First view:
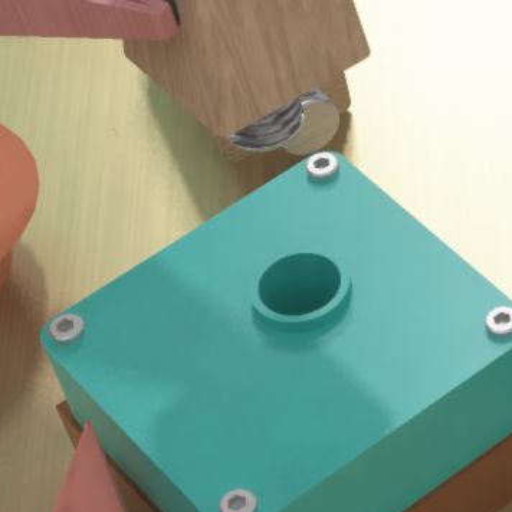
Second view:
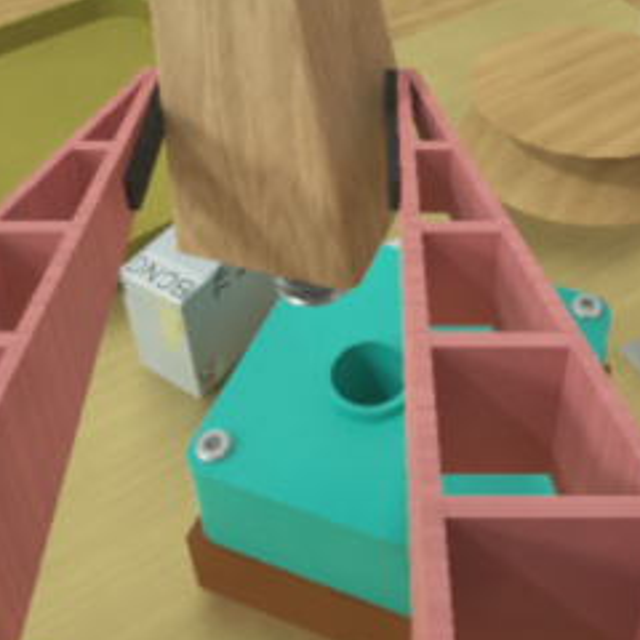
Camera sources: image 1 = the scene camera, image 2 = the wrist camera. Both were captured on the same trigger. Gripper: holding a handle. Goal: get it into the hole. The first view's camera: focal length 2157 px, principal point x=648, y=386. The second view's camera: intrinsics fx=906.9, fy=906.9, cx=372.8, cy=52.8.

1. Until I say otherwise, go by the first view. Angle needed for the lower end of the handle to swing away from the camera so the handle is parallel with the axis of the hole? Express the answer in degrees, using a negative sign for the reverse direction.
2

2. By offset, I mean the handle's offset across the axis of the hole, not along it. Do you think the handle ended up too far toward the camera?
No

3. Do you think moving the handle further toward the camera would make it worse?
No
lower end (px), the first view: x=264, y=125
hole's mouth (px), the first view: x=299, y=283
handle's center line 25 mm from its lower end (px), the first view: x=240, y=21
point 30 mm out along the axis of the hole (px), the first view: x=268, y=178
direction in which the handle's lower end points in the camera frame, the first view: [0.04, 0.66, 0.75]
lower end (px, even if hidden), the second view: x=316, y=277
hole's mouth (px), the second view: x=369, y=372
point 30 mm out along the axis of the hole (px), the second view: x=362, y=269
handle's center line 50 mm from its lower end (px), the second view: x=276, y=48
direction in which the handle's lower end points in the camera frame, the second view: [0.10, 0.85, 0.52]
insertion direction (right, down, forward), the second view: [0.04, 0.85, 0.52]
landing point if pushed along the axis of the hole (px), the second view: x=329, y=396
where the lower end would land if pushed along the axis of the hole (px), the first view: x=298, y=246

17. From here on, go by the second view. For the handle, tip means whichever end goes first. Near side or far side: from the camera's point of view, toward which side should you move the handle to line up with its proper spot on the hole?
Far side

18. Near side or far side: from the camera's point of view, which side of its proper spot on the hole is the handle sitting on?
Near side
